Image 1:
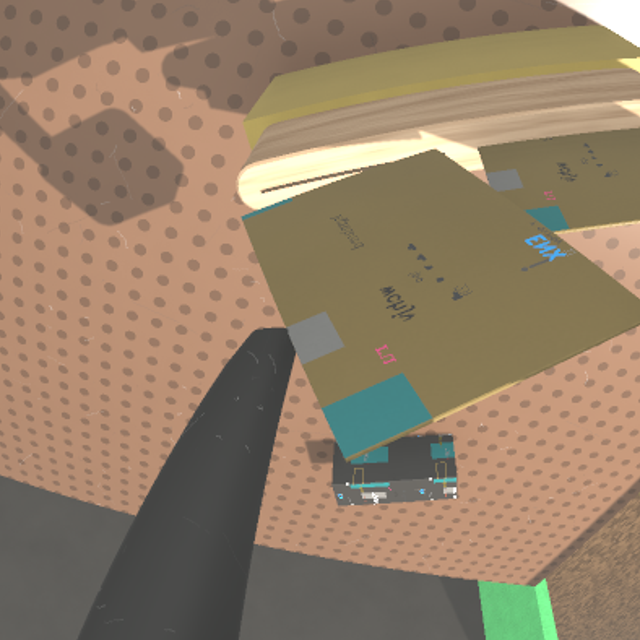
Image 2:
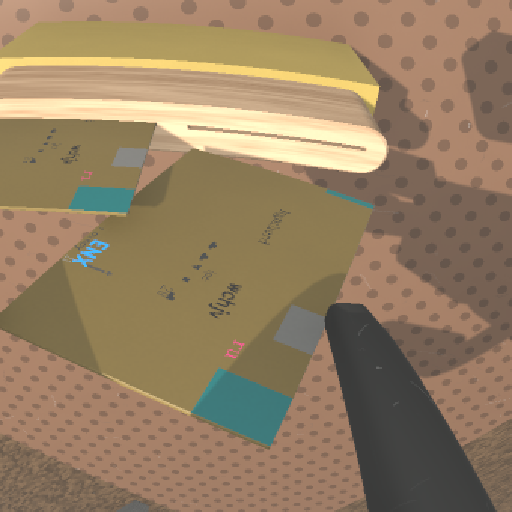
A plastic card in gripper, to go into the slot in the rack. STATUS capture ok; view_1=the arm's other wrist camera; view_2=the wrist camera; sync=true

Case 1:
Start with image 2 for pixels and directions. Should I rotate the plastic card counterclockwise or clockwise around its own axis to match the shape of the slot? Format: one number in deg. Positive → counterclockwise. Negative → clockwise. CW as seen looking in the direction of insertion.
1
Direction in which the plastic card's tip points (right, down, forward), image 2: [0.46, -0.62, 0.64]
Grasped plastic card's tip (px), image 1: x=340, y=180
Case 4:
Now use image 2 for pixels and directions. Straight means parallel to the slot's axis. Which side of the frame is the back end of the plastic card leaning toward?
Left
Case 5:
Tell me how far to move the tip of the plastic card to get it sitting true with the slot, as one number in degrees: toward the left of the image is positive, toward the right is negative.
21°
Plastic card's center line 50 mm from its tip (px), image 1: x=417, y=268
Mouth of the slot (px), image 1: x=350, y=171
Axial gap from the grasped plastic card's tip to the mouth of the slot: 16 mm
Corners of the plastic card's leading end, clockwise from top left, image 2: x=197, y=148, x=369, y=203, x=369, y=206, x=197, y=151
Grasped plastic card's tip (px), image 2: x=281, y=174
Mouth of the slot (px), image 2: x=278, y=136
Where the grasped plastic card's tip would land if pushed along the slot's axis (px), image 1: x=345, y=157
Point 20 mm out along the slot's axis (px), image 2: x=283, y=166
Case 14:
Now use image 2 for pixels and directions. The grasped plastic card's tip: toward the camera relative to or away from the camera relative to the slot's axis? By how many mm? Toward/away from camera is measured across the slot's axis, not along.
Away, 5 mm
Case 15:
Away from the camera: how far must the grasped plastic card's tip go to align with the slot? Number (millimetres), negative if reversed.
-5
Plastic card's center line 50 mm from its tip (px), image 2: x=207, y=266
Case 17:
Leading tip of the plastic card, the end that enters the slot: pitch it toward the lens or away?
Toward the lens
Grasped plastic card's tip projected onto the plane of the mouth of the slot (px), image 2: x=277, y=150
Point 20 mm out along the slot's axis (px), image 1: x=344, y=203
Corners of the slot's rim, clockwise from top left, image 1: x=263, y=189, x=440, y=152, x=441, y=156, x=264, y=193
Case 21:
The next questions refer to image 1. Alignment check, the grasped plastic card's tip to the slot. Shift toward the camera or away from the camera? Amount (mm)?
Away, 4 mm
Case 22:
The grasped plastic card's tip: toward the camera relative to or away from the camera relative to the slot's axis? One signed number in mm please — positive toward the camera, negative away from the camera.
4
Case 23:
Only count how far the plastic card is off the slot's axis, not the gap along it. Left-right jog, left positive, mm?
-2 mm
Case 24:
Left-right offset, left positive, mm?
2 mm
